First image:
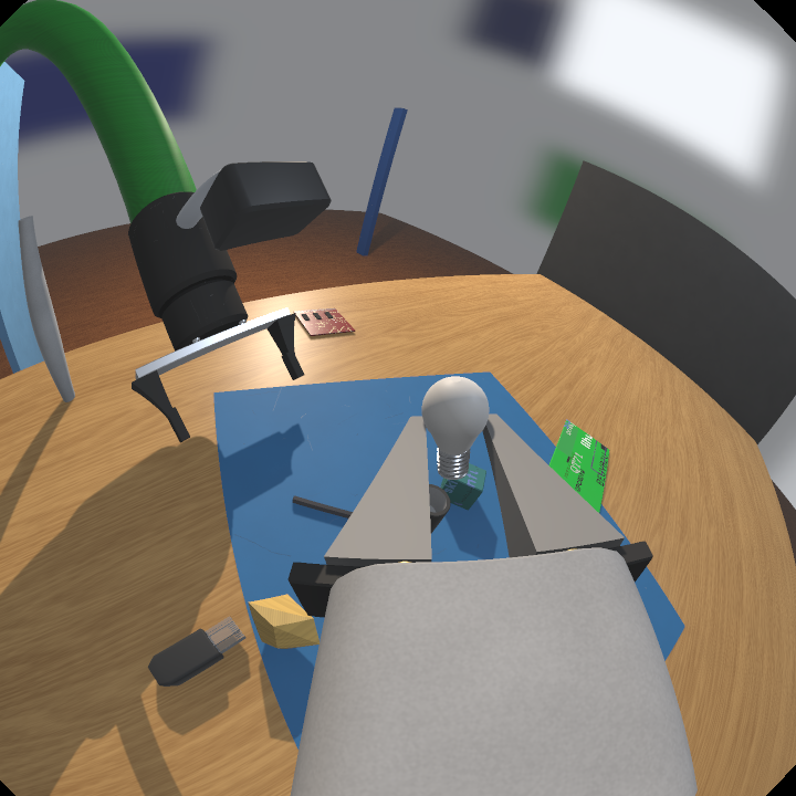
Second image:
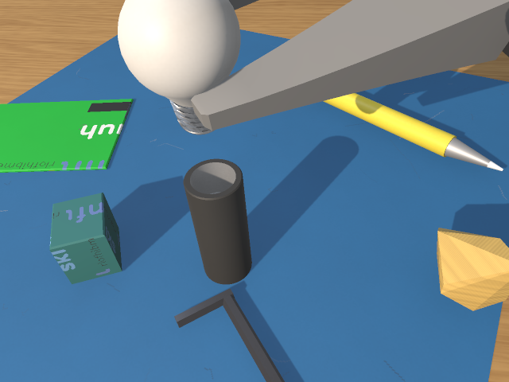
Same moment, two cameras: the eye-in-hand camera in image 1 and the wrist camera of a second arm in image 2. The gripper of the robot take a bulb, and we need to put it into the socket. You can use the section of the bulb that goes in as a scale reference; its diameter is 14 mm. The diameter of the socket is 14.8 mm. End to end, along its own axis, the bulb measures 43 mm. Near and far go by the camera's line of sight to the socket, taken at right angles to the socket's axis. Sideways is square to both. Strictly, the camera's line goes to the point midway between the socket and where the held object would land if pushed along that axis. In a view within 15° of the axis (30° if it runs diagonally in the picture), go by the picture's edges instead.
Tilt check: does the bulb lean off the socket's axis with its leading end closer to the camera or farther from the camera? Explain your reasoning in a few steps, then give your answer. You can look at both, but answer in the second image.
If it were straight, the bulb would be seen about 56° from end-on
It's seen about 34° from end-on
Its tail end leans 56 - 34 = 22° closer to the camera, so its leading end points farther from the camera
Answer: Farther
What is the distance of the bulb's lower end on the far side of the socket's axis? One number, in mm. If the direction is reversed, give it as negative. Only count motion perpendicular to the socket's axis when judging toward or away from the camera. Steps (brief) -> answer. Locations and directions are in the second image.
The second image: leading end at (201, 114), socket at (212, 177)
The first image: leading end at (452, 470), socket at (432, 499)
Let g be the gap along the axis, d the offset away from the second image's camera, and s the offset to the right in the second image
s ≈ -0.2 mm
In the second image it looks 18.0 mm out along the axis: 0.74 g + 0.68 d = 18.0
In the first image it looks 0.7 mm across the axis (right is positive): 1.0 d + 0.09 s = 0.7
Solving: g = 23.7 mm, d = 0.7 mm
Answer: 0.7
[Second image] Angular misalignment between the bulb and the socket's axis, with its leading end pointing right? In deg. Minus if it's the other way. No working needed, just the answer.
3
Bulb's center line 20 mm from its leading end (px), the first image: (454, 432)
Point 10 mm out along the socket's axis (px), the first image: (440, 487)
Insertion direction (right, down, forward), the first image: [-0.25, 0.74, 0.63]
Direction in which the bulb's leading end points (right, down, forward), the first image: [0.07, 0.88, 0.48]
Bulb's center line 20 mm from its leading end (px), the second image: (188, 68)
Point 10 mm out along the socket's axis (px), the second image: (208, 153)
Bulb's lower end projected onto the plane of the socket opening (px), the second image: (212, 176)
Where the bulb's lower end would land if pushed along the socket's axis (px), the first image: (434, 499)
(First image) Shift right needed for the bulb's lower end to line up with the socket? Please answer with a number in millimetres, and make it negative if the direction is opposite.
-0.7
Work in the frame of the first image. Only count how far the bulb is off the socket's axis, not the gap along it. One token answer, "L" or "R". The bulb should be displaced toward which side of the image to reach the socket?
L
